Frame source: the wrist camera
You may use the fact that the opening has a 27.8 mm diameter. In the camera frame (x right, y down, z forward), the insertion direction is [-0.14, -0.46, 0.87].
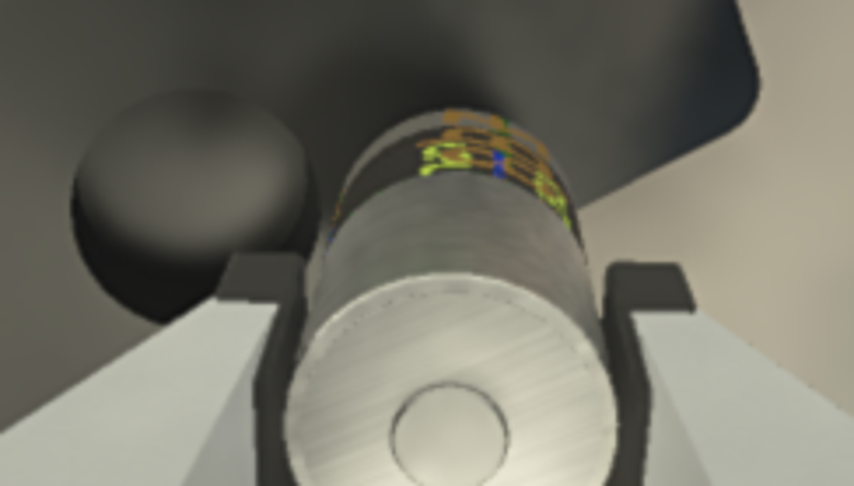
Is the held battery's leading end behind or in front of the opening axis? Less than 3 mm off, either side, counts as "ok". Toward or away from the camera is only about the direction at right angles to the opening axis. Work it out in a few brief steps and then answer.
Tip at (455, 228), opening at (197, 214)
Gap along the axis ≈ 8.3 mm
Pushed straight in, it lands at (441, 206)
Its miss has a component of 79.5 px away from the viewer
Scale that way ≈ 8.56 px/mm
Offset = 79.5 / 8.56 = 9.3 mm
Answer: Behind
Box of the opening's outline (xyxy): [71, 89, 320, 330]
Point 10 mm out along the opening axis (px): (200, 243)
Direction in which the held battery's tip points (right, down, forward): [0.06, -0.47, 0.88]
